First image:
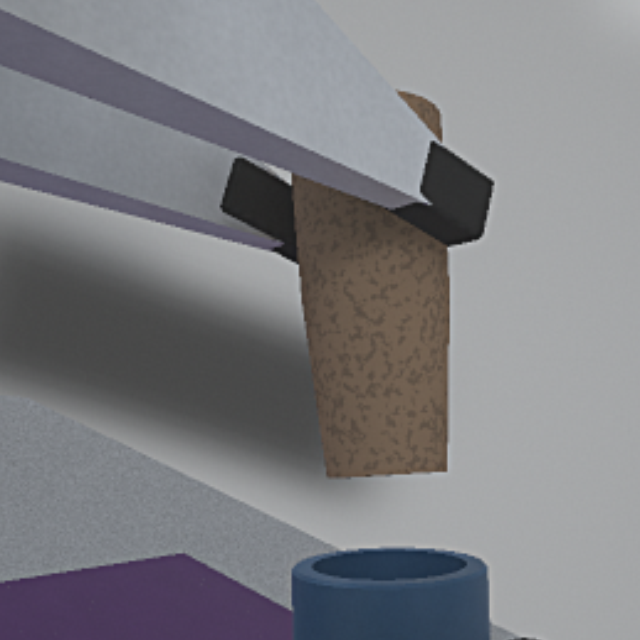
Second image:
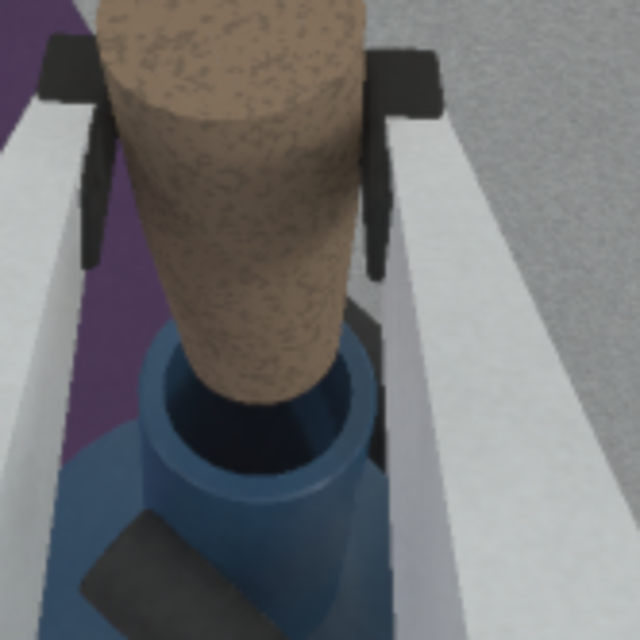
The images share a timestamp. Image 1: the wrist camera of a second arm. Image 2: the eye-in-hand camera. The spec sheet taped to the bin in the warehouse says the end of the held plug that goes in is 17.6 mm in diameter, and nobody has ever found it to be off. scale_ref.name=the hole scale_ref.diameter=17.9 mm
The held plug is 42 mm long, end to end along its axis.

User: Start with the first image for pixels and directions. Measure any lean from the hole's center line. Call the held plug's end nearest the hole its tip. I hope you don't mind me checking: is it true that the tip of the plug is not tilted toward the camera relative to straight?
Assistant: No
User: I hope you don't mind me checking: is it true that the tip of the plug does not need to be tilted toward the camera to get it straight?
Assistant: Yes
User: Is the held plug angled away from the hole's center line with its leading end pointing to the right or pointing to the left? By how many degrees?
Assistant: 2.1 deg right
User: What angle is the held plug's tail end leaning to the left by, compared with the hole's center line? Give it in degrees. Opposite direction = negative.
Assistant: 2.1
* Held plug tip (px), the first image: (387, 475)
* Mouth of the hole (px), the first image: (388, 563)
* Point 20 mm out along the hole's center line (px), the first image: (383, 390)
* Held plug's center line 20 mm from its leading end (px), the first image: (376, 305)
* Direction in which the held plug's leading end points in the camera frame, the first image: [0.06, 0.99, -0.11]
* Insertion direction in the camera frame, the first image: [0.03, 1.00, -0.02]
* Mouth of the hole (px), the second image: (257, 388)
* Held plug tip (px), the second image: (261, 333)
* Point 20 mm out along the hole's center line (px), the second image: (266, 277)
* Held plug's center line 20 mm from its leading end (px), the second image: (248, 203)
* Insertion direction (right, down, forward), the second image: [-0.02, 0.61, 0.80]
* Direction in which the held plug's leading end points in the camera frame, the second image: [0.06, 0.63, 0.78]
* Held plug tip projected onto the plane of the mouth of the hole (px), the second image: (257, 387)
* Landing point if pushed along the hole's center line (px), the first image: (389, 563)
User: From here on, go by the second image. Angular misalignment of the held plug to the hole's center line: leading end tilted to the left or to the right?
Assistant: Right
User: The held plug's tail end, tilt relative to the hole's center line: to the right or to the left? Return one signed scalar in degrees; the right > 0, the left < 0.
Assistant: -5.2
